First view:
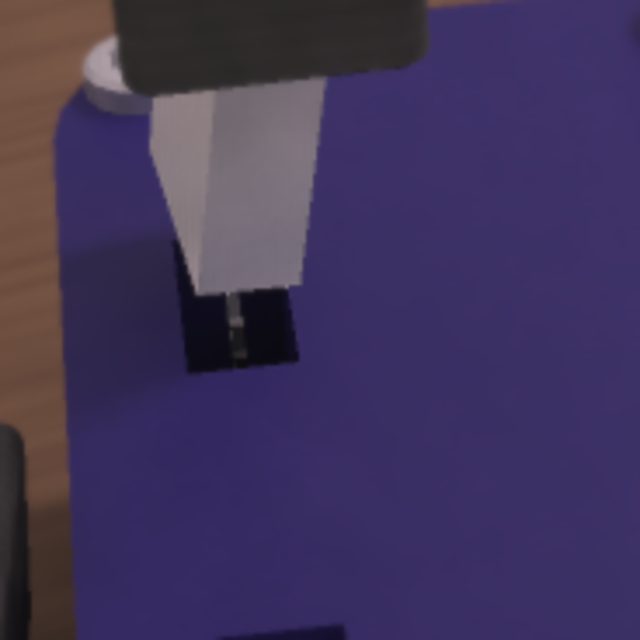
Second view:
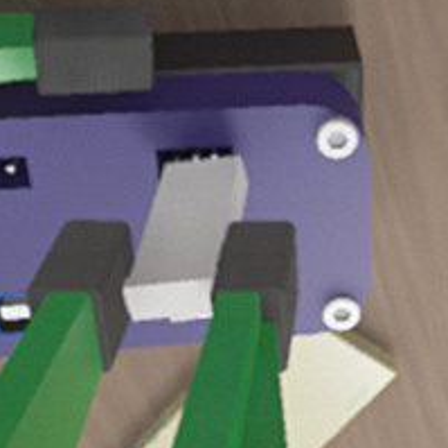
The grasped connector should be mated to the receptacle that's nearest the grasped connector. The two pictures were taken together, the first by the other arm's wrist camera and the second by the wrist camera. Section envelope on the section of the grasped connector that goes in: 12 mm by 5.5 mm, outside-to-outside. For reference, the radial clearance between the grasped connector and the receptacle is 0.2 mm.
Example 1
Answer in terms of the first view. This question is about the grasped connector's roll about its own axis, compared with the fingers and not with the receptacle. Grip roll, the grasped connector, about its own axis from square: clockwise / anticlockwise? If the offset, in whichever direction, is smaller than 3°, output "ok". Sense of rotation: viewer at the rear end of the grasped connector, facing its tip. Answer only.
Anticlockwise
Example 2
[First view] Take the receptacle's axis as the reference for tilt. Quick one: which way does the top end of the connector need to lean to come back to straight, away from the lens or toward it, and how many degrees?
Away from the lens, 7°
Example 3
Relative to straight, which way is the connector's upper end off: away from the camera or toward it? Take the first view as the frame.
Its upper end is off toward the camera.
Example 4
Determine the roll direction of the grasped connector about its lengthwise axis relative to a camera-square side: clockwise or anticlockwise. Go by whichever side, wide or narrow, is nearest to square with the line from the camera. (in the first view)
Anticlockwise
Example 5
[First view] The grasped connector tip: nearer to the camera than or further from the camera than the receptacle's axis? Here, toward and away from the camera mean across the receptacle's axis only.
Further
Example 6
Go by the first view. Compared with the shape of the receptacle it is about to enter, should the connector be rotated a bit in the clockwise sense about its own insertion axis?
Yes
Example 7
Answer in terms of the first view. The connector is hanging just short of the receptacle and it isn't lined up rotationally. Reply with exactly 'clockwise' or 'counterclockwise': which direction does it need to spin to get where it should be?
clockwise
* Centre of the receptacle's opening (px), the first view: (233, 298)
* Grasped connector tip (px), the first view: (222, 219)
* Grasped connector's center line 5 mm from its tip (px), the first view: (229, 146)
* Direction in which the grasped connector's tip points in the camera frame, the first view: [-0.07, 0.71, 0.70]
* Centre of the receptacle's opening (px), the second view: (195, 163)
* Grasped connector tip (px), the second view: (207, 173)
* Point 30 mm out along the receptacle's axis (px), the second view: (184, 264)
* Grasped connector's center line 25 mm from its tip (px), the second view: (180, 279)
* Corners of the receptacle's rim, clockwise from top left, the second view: (154, 149), (232, 145), (235, 177), (158, 181)
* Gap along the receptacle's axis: 3.8 mm
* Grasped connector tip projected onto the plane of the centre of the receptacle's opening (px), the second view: (208, 162)
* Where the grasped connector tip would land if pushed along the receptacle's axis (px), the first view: (228, 276)
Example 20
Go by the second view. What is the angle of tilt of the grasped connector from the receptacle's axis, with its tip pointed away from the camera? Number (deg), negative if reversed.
-9
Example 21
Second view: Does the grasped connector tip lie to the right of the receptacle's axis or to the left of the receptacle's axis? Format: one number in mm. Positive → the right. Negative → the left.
2.0
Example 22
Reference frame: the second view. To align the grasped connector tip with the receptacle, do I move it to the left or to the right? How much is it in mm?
Left, 2.0 mm
